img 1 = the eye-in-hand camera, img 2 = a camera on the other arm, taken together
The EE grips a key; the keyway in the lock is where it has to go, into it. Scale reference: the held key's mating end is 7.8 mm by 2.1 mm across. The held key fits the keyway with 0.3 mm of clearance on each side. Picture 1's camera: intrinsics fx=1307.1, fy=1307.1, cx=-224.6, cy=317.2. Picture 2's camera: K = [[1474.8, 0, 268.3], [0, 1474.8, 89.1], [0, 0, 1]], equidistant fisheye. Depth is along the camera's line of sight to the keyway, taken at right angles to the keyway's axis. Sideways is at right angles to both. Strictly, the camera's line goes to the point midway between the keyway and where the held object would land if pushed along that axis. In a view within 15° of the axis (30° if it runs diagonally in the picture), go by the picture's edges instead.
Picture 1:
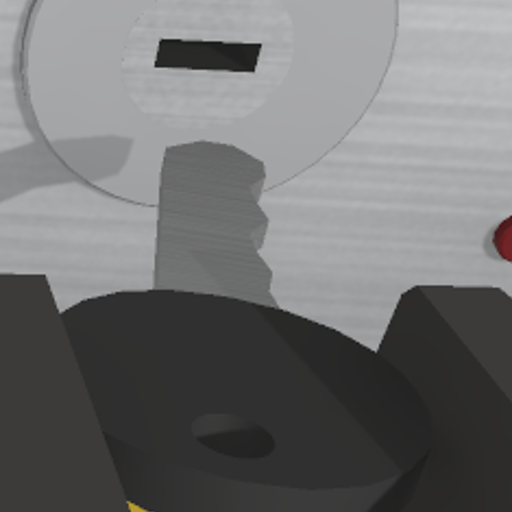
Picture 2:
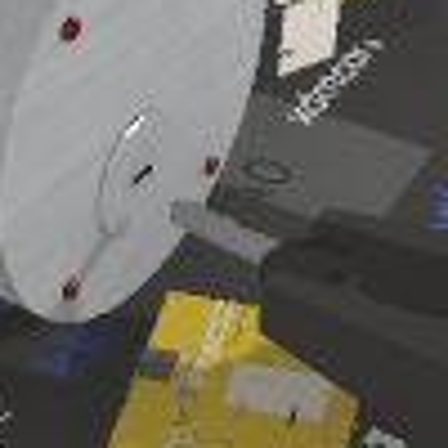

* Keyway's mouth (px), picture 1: (207, 55)
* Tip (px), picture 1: (214, 155)
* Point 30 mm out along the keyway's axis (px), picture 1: (302, 255)
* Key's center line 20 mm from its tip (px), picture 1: (218, 256)
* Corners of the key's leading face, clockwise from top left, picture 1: (201, 140), (232, 145), (226, 169), (196, 164)
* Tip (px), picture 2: (174, 206)
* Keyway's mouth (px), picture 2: (141, 175)
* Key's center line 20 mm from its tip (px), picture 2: (240, 238)
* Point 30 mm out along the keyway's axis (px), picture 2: (259, 224)
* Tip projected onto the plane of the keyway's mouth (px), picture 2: (140, 192)
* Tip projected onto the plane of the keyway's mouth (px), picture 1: (192, 103)

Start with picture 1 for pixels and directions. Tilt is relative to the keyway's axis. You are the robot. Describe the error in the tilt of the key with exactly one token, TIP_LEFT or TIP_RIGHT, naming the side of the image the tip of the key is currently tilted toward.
TIP_RIGHT

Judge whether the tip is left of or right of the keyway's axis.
Left

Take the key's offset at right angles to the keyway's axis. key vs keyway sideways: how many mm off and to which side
2.6 mm, left

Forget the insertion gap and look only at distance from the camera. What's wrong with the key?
Too far from the camera.

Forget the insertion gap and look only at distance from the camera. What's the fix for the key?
Move it toward the camera.

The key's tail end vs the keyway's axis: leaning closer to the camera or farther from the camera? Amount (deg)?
14° closer

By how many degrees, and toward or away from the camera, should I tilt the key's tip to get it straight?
14 degrees, toward the camera.
